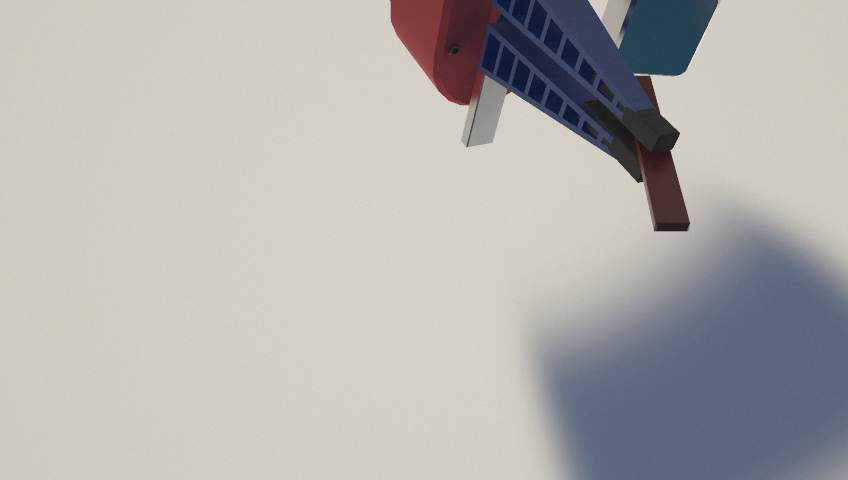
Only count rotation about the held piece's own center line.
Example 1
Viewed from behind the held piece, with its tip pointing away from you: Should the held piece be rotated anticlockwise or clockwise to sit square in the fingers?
Anticlockwise
